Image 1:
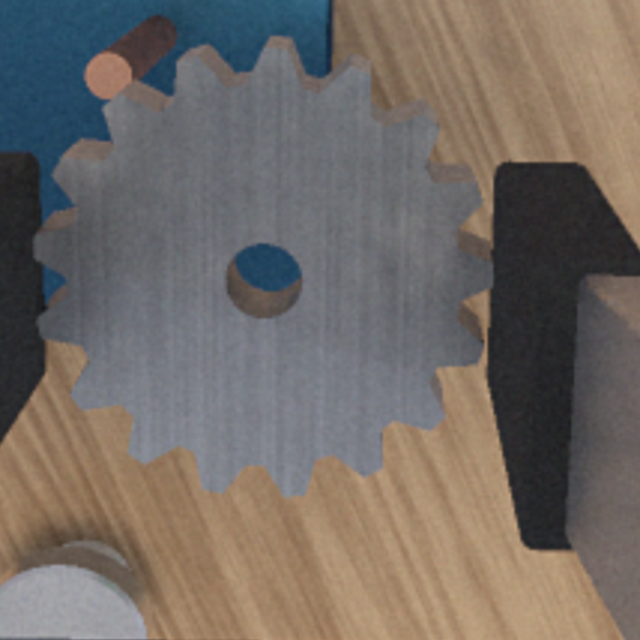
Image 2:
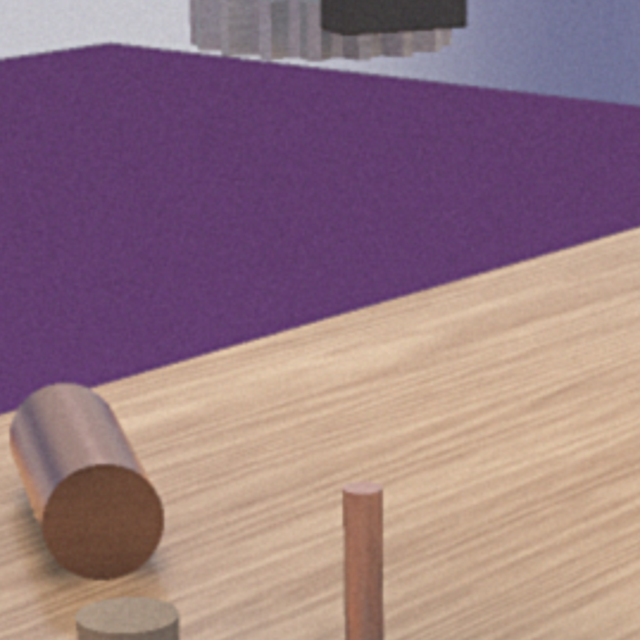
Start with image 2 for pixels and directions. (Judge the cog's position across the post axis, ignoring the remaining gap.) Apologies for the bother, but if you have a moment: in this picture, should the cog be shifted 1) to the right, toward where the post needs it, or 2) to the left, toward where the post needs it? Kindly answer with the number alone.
1
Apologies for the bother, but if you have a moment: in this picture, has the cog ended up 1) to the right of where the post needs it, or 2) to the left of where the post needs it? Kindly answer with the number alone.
2
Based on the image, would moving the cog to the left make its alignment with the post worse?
Yes
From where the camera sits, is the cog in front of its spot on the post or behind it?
behind
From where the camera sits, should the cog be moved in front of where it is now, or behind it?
in front
